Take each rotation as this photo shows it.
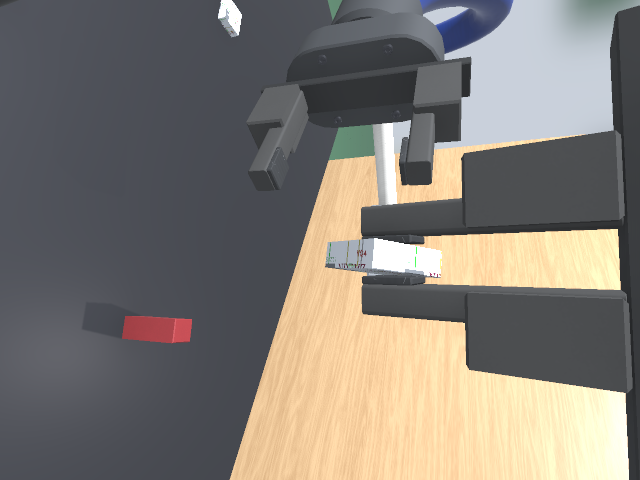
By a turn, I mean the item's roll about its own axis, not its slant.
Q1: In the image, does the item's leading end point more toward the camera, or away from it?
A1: away

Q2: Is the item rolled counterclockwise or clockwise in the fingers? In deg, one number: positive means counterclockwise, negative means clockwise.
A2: -7

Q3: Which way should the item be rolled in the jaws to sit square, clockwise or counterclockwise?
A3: counterclockwise
